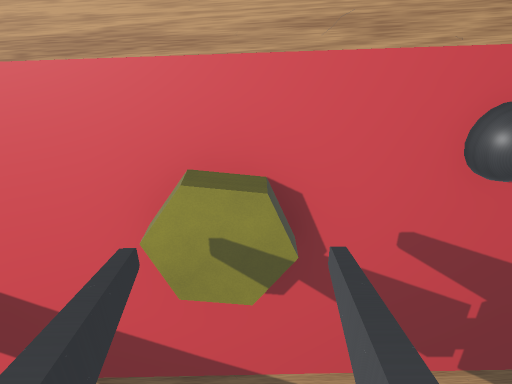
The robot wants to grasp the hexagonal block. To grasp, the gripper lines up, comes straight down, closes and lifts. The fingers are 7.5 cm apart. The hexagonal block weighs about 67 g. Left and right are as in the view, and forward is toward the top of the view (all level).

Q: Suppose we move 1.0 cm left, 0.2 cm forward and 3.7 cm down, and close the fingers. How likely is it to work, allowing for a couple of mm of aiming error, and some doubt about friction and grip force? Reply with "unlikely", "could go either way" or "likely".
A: could go either way

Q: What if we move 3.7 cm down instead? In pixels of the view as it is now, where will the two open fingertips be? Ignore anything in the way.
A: [161, 210] and [314, 209]

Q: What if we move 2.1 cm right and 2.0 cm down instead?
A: [200, 228] and [368, 227]

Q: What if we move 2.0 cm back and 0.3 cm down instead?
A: [147, 290] and [322, 289]

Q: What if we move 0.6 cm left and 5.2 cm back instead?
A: [143, 348] and [305, 346]
